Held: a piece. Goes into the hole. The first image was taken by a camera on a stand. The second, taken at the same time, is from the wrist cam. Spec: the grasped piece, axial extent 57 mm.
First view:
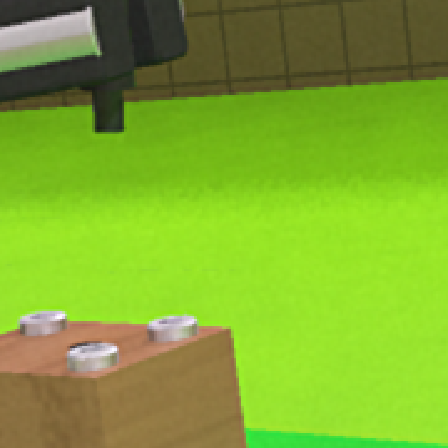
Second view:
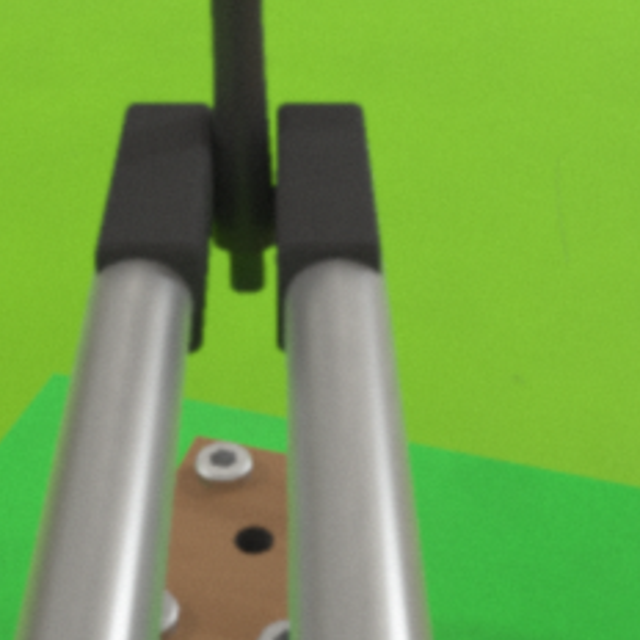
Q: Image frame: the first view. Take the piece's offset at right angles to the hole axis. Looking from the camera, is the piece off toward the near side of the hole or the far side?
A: Near side
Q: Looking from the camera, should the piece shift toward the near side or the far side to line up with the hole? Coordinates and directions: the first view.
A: Far side
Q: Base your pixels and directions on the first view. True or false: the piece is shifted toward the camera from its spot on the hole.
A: True
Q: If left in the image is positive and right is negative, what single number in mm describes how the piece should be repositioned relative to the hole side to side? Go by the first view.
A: +7.2 mm
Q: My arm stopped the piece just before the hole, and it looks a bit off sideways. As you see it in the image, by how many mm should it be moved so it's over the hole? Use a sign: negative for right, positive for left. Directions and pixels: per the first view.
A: +7.2 mm
